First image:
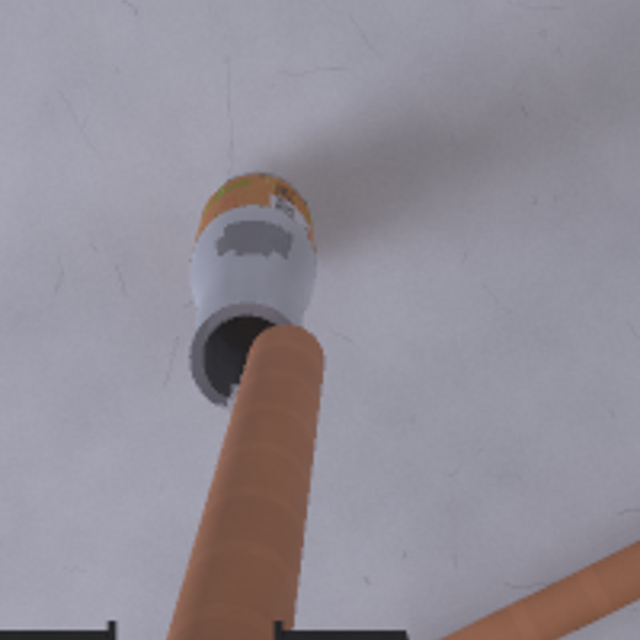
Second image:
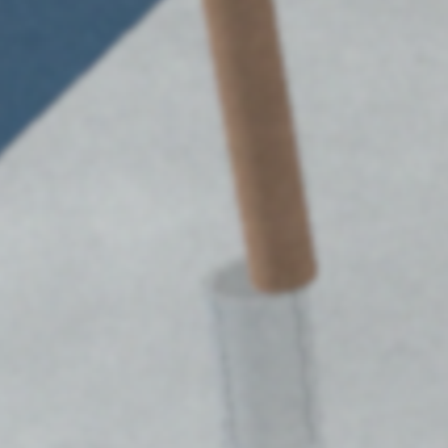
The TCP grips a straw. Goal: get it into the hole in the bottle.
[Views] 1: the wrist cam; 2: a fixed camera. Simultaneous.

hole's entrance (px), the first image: [247, 359]
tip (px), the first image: [286, 361]
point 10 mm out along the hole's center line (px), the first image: [246, 377]
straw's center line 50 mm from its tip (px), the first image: [264, 470]
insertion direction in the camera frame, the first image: [0.04, -0.26, 0.97]
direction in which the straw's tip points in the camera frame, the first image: [0.10, -0.26, 0.96]
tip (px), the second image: [284, 277]
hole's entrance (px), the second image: [253, 279]
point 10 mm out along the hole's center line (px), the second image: [246, 222]
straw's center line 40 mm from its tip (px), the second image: [244, 38]
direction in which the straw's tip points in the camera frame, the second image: [0.13, 0.85, 0.51]
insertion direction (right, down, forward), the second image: [0.07, 0.84, 0.53]
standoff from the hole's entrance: 1.2 mm
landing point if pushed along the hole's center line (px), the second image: [285, 284]
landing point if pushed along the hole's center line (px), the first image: [286, 359]
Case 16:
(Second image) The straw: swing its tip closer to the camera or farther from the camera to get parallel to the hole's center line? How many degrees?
farther, 1°
